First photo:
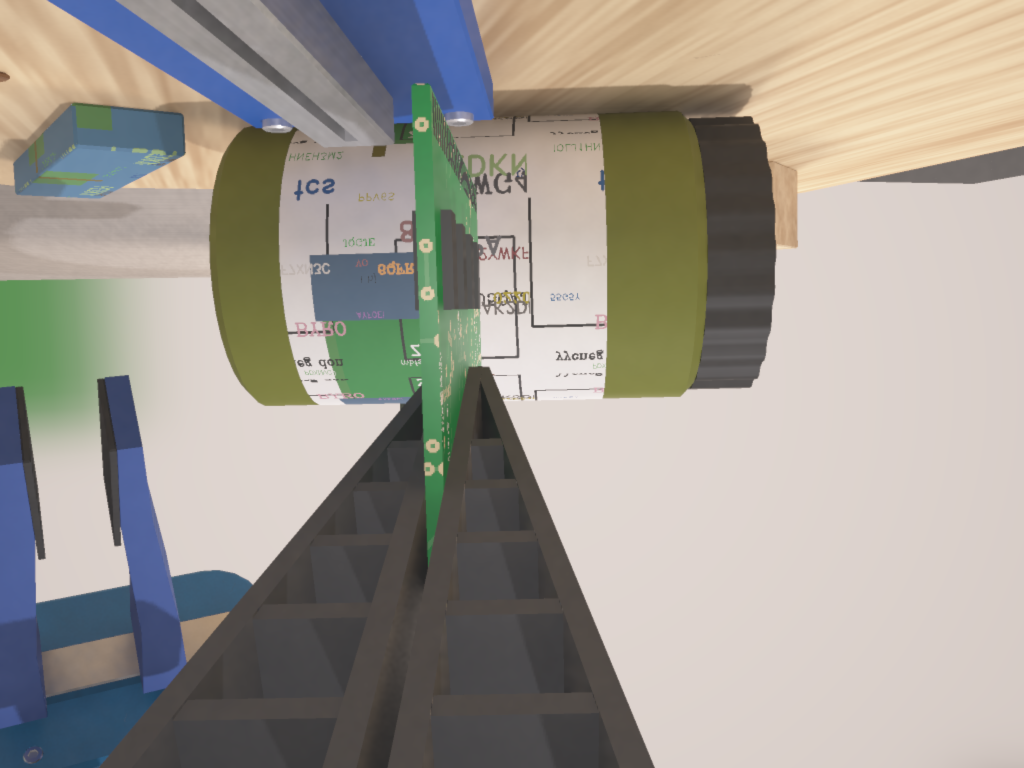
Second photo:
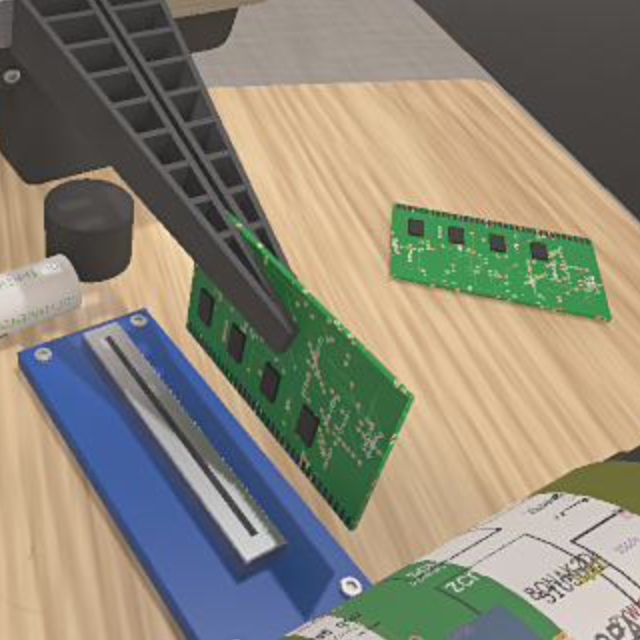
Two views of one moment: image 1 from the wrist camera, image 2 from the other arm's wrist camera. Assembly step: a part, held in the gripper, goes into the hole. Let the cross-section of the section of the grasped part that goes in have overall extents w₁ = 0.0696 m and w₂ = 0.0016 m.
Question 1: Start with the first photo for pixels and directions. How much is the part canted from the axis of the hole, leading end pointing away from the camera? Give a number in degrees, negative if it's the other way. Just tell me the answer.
0
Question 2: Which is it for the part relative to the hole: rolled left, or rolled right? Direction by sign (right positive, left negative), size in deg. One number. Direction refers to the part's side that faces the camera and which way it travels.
1
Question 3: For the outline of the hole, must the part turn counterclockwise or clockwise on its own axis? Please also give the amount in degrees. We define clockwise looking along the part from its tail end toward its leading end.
counterclockwise, 1°
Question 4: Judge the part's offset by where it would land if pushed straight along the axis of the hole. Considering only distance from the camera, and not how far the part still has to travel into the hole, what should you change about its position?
Move it closer to the camera
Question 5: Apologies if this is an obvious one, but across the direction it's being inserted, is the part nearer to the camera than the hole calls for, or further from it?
further
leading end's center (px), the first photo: [453, 152]
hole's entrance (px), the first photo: [283, 83]
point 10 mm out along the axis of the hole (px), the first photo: [287, 176]
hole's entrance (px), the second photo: [173, 425]
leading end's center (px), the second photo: [261, 418]
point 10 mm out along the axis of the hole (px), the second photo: [176, 398]
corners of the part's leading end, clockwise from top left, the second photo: [188, 331], [193, 330], [351, 524], [346, 527]
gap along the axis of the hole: 6.0 mm
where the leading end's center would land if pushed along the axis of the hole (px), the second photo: [257, 433]
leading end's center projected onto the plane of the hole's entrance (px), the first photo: [452, 102]
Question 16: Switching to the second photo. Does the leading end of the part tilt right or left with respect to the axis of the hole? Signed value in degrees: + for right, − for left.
0
